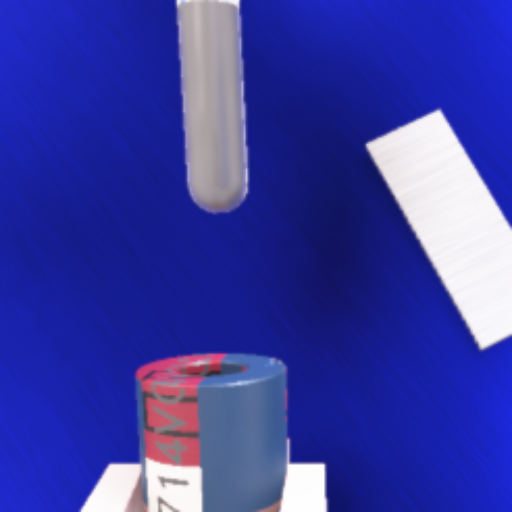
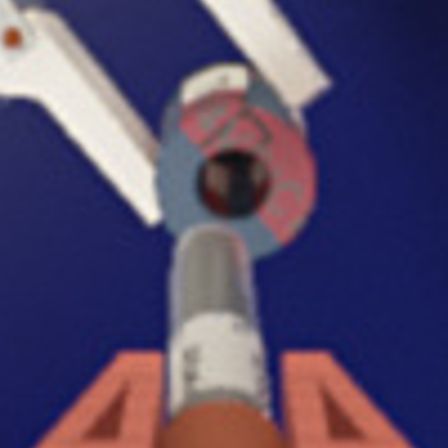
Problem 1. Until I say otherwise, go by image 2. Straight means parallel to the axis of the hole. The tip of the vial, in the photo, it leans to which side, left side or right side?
left
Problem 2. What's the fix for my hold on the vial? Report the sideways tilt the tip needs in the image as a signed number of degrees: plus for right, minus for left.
2°
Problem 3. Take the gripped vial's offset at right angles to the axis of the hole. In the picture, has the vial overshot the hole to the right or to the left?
It has overshot to the left.
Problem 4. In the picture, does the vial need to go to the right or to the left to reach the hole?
It needs to go to the right.
